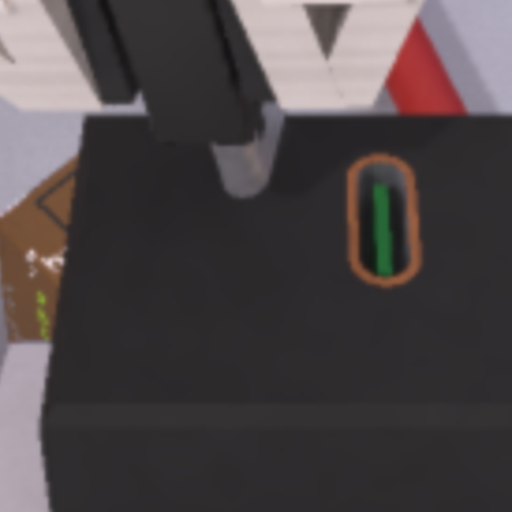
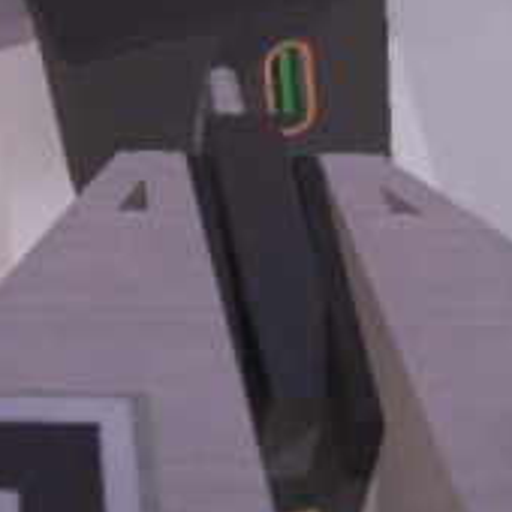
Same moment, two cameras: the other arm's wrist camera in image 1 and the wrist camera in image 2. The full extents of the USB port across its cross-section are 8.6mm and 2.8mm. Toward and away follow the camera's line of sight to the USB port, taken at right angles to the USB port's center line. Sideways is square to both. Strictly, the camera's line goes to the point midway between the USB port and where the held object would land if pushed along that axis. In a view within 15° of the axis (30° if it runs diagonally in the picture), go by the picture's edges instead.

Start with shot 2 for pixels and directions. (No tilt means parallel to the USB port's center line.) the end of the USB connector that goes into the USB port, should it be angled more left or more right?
left

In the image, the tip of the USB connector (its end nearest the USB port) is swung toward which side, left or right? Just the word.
right

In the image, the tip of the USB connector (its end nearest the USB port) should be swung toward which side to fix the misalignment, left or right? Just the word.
left

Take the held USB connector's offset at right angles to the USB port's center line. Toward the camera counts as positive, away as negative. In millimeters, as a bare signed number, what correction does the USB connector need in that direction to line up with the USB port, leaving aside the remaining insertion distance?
-5.1

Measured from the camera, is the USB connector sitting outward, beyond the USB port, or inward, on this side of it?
Inward

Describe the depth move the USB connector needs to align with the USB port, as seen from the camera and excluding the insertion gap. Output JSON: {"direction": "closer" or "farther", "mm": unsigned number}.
{"direction": "farther", "mm": 5.1}

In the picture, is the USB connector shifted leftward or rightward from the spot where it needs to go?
It's shifted leftward.

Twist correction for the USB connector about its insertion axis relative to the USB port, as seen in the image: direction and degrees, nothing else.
counterclockwise 11°

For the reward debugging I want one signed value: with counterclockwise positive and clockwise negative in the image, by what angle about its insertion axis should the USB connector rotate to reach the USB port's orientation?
11°
